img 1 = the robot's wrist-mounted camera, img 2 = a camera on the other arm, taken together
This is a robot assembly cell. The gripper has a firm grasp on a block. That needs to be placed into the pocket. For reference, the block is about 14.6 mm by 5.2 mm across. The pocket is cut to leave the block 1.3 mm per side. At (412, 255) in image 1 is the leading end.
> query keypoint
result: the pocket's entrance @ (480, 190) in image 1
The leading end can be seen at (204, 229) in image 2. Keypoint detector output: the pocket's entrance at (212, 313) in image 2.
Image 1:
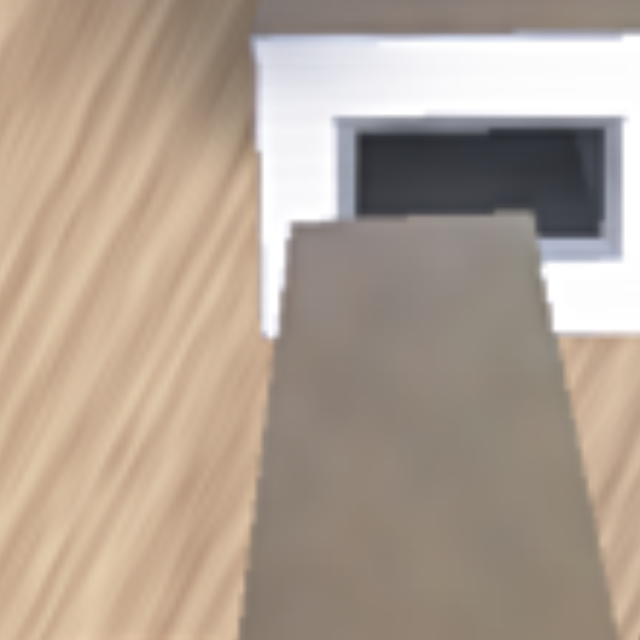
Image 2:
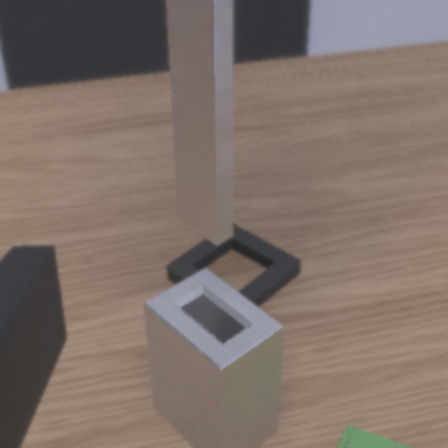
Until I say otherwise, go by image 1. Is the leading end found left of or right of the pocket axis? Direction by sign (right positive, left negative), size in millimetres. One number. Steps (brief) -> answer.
Leading end at (412, 255), pocket at (480, 190)
Gap along the axis ≈ 23.7 mm
Pushed straight in, it lands at (409, 160)
Its miss has a component of 70.8 px left
Scale that way ≈ 14.57 px/mm
Offset = 70.8 / 14.57 = 4.9 mm
Final answer: -4.9

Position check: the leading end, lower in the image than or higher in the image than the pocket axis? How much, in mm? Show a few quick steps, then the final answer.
Leading end at (412, 255), pocket at (480, 190)
Gap along the axis ≈ 23.7 mm
Pushed straight in, it lands at (409, 160)
Its miss has a component of 29.6 px up in the image
Scale that way ≈ 14.24 px/mm
Offset = 29.6 / 14.24 = 2.1 mm
Final answer: 2.1 mm higher
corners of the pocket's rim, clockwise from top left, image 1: (353, 135), (606, 132), (604, 243), (355, 247)
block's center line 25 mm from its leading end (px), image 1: (417, 386)
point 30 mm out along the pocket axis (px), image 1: (496, 318)
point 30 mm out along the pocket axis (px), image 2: (210, 221)
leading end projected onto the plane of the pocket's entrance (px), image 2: (206, 300)
